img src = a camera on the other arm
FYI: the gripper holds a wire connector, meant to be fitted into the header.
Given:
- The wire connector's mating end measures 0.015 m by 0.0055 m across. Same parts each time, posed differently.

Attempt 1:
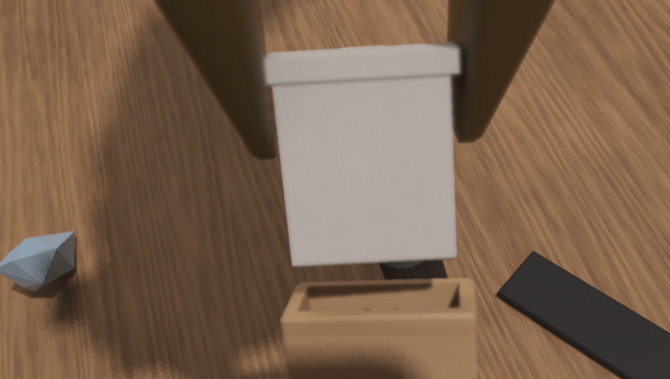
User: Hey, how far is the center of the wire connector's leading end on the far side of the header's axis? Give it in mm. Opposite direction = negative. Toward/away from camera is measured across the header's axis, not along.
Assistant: -2

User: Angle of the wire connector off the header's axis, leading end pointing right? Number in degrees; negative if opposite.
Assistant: 0

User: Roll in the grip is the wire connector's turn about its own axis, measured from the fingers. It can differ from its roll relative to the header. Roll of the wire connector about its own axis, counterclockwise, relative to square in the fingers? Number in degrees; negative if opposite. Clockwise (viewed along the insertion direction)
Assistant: -8

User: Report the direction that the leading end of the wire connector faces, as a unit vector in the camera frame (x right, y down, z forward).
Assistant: [0.06, 0.94, 0.33]

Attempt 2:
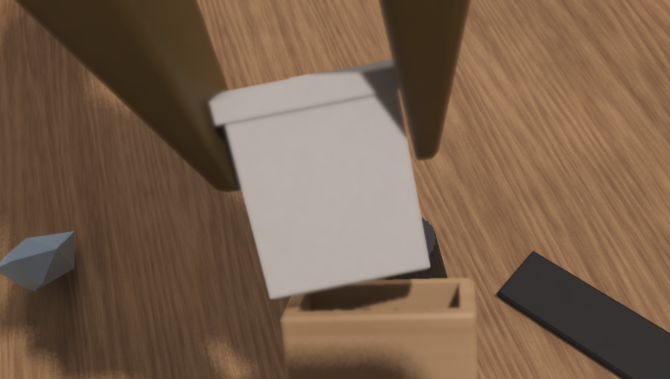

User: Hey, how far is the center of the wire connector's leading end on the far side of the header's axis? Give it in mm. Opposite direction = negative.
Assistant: -2

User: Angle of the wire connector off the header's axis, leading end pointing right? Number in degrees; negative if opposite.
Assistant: 7

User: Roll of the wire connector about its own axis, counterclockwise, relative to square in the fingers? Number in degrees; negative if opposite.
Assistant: 8

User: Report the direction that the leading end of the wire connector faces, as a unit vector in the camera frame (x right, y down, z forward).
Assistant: [0.18, 0.93, 0.32]

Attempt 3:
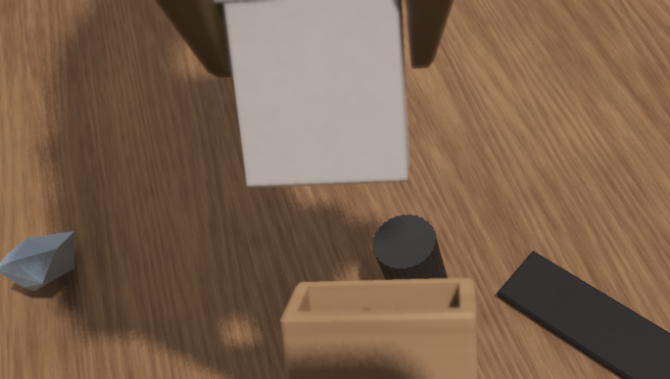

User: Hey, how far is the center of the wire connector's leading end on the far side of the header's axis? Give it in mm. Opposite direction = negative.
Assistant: 2

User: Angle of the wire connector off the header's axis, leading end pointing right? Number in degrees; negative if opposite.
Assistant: 0

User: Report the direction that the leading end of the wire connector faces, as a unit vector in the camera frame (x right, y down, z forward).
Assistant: [0.05, 0.94, 0.34]

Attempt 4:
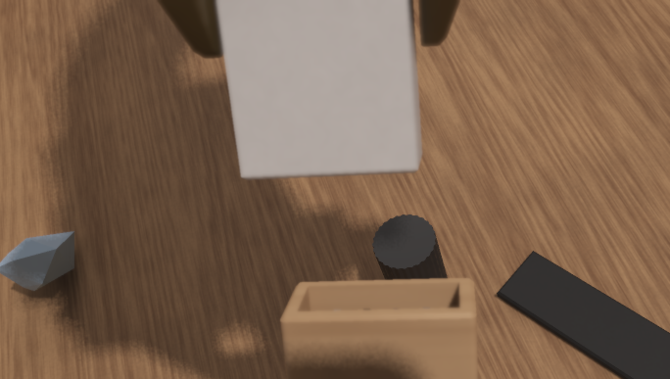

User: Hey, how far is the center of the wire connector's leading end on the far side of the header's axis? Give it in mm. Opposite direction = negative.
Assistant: -5

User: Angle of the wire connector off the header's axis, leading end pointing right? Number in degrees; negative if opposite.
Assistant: 1

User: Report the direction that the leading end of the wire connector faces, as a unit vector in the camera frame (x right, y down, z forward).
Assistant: [0.07, 0.94, 0.34]

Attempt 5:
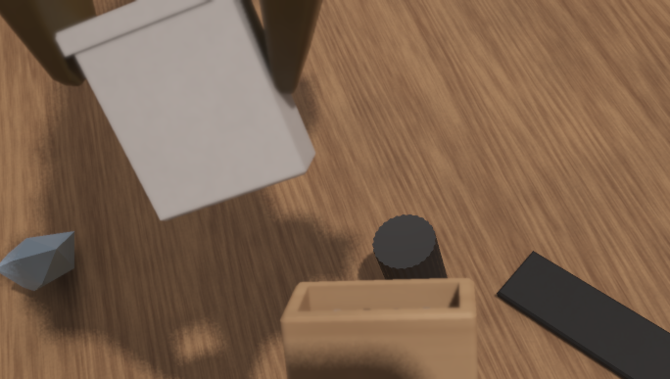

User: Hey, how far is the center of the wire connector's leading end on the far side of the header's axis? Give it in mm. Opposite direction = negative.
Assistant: 3

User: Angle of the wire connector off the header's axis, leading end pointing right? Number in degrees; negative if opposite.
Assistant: 17

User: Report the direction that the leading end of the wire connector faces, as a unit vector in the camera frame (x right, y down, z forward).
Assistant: [0.34, 0.87, 0.36]

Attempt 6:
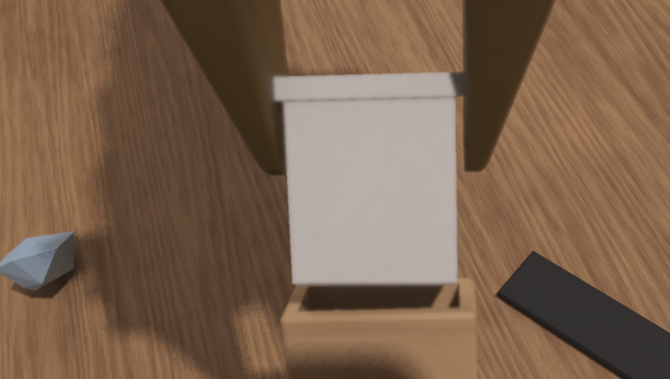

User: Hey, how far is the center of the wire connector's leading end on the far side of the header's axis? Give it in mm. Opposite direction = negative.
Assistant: -3

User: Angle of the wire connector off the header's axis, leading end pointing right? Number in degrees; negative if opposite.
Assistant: -2

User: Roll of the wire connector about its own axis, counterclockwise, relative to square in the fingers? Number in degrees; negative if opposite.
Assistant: -1

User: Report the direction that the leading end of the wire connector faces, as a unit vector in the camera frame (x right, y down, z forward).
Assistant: [0.02, 0.98, 0.18]

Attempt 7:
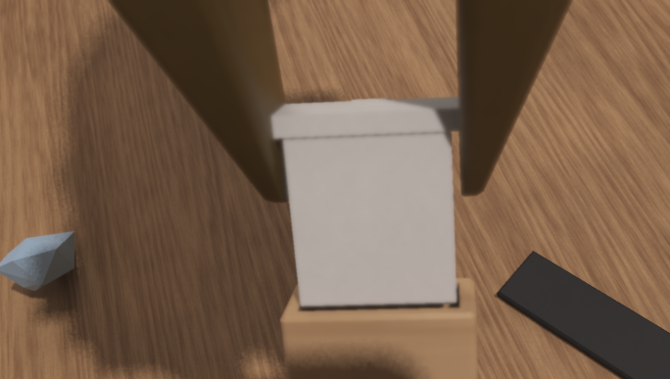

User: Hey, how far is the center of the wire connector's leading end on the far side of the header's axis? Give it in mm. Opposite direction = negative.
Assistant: 0

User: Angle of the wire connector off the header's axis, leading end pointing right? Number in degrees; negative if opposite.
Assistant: 0

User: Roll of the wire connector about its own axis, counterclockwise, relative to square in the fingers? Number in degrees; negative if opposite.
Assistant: 0

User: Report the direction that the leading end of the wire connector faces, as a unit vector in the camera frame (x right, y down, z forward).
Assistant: [0.05, 0.94, 0.34]

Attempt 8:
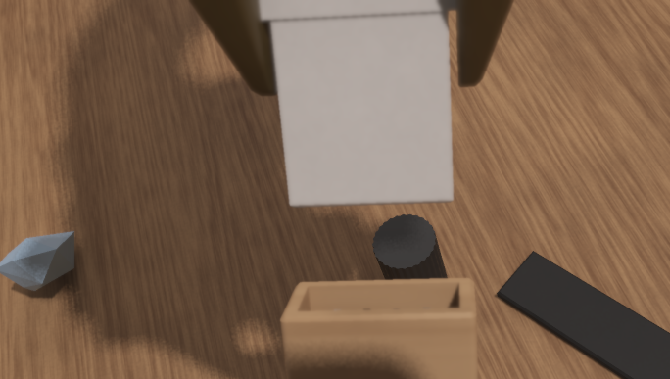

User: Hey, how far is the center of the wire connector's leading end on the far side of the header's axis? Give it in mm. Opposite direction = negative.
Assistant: 0

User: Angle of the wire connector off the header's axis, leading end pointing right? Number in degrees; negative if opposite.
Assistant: 0

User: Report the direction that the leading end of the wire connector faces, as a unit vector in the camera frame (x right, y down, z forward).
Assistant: [0.05, 0.94, 0.34]
